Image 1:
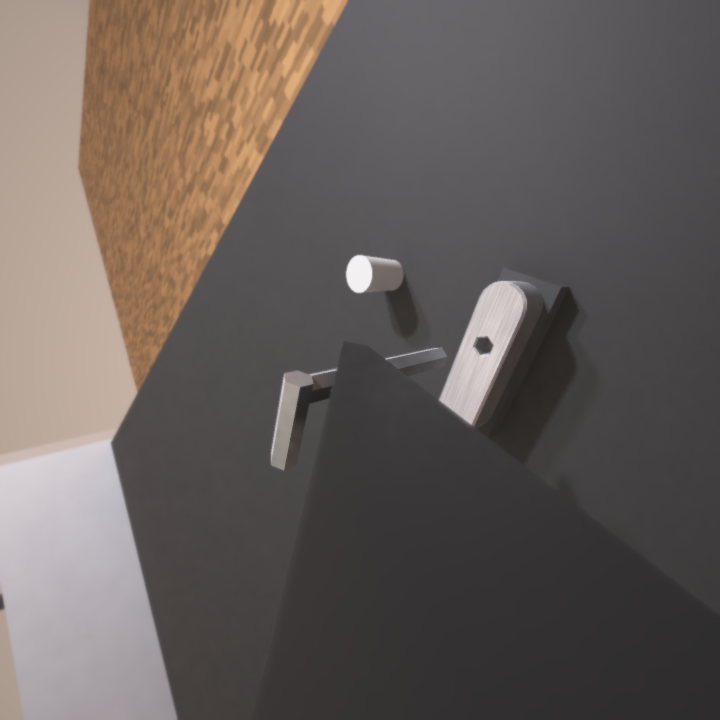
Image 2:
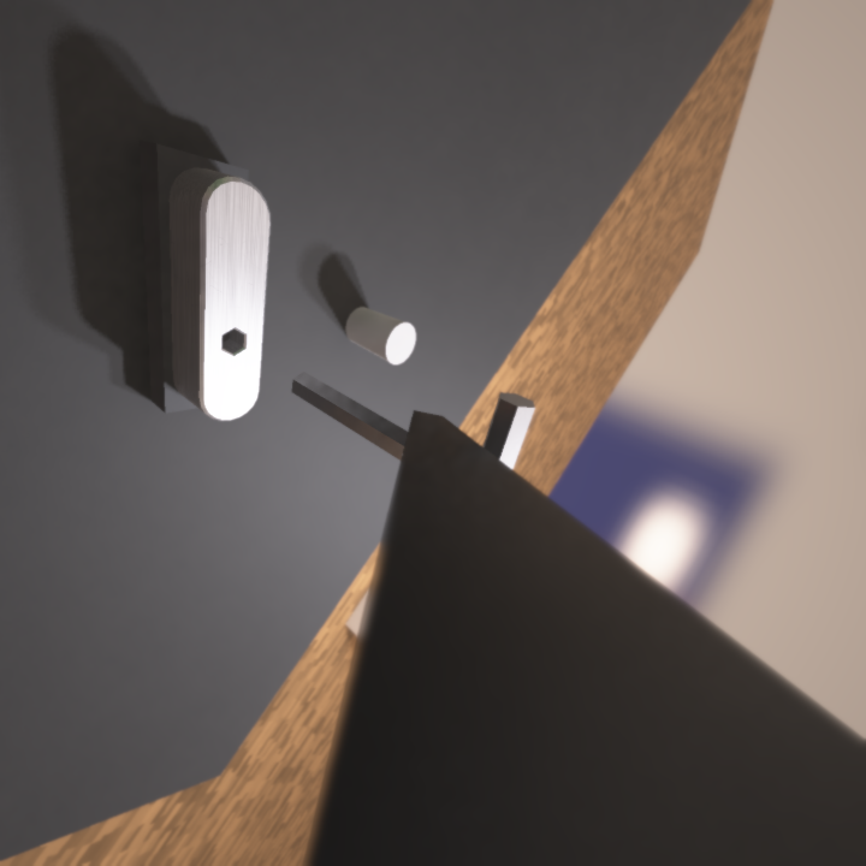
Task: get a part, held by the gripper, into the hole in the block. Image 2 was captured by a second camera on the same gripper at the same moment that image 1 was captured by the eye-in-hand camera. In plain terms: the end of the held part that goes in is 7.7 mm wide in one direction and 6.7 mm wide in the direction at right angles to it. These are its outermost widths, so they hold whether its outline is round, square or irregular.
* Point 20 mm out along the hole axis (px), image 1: [459, 352]
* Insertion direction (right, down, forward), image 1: [0.71, -0.14, 0.69]
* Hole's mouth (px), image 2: [234, 342]
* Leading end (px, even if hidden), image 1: [439, 356]
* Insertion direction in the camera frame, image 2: [-0.77, -0.43, 0.48]
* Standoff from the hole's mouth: 35 mm
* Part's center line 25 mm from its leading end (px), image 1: [395, 367]
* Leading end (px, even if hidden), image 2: [301, 383]
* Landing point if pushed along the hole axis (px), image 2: [234, 342]
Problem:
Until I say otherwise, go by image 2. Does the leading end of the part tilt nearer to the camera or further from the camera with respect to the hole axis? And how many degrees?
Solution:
0°
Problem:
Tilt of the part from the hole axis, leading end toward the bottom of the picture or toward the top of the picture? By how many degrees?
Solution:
0°
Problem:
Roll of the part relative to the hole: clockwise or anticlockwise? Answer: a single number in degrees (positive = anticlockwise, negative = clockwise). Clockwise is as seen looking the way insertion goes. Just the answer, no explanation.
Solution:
0
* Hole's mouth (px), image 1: [483, 346]
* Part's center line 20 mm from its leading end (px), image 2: [349, 412]
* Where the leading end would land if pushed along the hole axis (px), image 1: [483, 346]
